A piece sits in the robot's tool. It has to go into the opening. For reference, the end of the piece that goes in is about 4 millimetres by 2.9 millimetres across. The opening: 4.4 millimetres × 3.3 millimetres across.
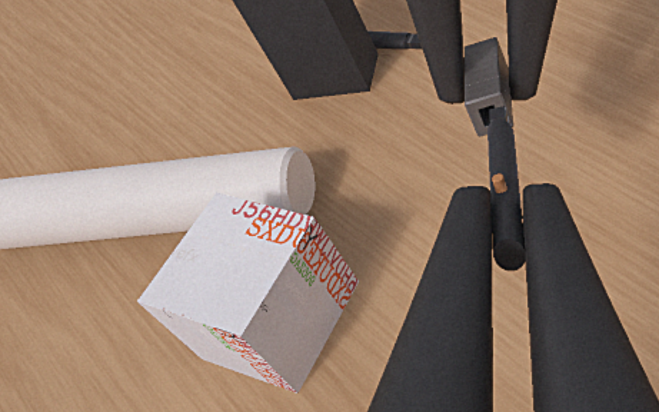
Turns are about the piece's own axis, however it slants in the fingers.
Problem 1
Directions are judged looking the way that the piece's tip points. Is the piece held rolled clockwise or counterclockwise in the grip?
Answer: counterclockwise

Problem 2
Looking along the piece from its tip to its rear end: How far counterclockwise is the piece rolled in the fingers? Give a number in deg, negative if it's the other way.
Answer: -12

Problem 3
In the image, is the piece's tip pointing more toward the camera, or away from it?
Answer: away

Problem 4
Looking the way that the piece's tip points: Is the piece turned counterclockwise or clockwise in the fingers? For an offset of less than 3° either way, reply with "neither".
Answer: counterclockwise
